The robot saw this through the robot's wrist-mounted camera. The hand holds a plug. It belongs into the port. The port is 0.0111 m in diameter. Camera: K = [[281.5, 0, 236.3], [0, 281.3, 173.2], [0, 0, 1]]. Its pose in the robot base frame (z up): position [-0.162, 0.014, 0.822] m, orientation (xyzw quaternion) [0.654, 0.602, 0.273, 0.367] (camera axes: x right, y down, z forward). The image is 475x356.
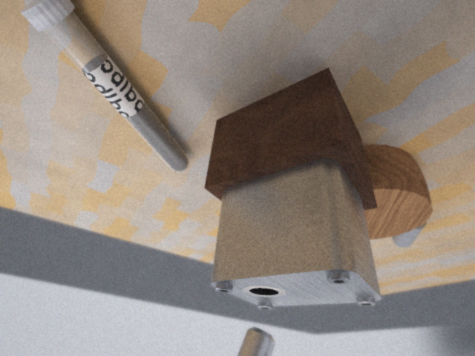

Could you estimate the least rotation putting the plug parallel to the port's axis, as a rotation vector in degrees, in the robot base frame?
[-20, 3, 0]
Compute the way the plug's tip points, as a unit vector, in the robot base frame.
[0.05, 0.34, -0.94]
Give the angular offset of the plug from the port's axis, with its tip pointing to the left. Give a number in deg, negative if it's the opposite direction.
-20
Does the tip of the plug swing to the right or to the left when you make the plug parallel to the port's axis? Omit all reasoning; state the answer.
Left
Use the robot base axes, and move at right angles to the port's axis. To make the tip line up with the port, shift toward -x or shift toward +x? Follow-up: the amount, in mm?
0.7 mm +x
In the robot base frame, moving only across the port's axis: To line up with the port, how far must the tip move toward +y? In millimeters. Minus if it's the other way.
0.0
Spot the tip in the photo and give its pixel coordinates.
[262, 331]
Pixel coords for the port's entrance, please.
[264, 291]
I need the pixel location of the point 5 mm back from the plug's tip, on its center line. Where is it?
[257, 347]
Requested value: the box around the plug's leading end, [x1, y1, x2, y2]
[253, 326, 272, 337]
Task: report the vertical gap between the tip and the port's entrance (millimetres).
13.4
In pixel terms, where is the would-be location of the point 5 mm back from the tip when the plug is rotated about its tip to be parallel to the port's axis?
[262, 348]
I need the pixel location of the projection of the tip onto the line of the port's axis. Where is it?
[262, 332]
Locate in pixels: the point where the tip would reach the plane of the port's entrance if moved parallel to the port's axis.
[263, 291]
